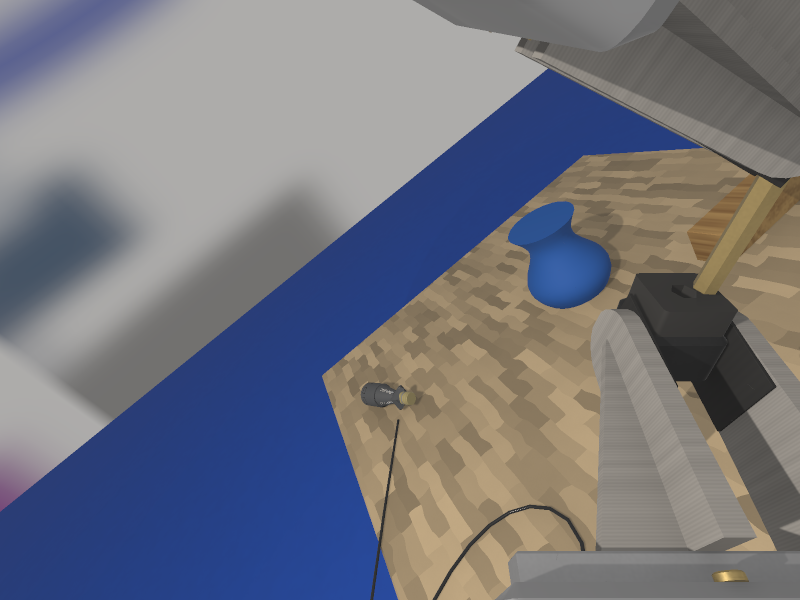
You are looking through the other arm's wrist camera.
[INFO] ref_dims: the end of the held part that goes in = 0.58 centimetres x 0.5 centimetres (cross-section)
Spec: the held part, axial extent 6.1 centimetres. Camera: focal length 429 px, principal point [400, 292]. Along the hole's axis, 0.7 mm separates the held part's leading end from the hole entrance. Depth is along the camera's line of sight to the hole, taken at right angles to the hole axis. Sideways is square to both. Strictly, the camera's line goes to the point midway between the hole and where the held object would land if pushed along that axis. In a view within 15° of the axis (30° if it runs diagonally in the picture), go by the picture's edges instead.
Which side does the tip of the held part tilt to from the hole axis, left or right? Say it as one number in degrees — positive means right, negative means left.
-4
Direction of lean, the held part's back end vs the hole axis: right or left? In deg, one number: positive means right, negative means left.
4
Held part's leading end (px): [703, 289]
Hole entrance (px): [684, 291]
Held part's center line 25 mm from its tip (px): [759, 198]
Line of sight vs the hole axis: 61°
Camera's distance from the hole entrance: 13.1 cm
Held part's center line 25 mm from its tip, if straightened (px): [750, 196]
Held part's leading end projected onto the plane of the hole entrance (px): [702, 291]
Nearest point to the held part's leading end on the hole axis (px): [685, 288]
